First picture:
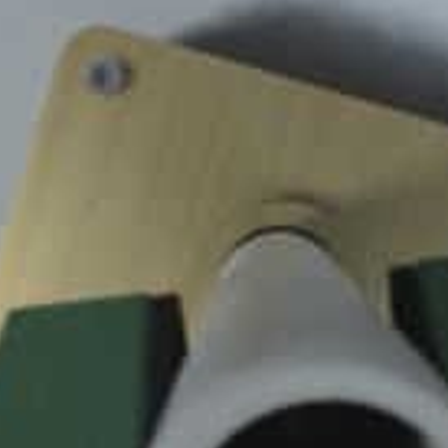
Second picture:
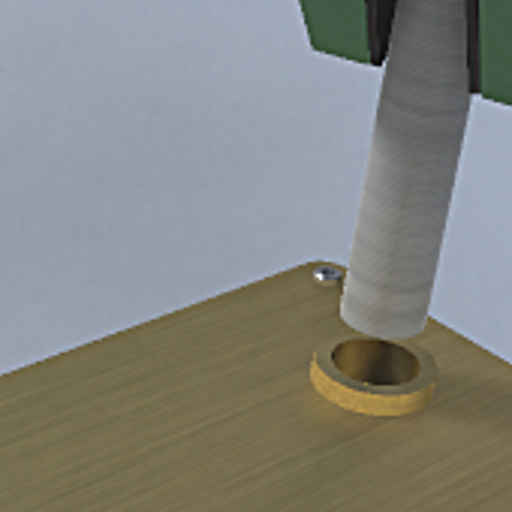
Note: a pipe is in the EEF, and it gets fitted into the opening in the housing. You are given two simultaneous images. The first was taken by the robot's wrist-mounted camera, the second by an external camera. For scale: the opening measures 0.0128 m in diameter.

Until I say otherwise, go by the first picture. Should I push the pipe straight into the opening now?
Yes. It's lined up and straight, so guide it straight in.
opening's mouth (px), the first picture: [280, 287]
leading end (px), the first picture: [279, 296]
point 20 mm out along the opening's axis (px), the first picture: [284, 310]
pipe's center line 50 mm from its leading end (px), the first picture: [298, 398]
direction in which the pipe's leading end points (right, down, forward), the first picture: [-0.05, 0.10, 0.99]
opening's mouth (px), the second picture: [376, 361]
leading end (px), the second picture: [382, 316]
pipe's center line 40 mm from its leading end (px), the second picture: [433, 57]
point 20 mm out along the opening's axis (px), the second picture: [399, 238]
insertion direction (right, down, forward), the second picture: [-0.19, 0.89, 0.41]
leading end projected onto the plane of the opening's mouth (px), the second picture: [374, 361]
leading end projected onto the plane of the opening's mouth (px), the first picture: [278, 288]

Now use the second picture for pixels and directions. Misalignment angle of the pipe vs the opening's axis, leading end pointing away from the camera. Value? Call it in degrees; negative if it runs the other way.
0
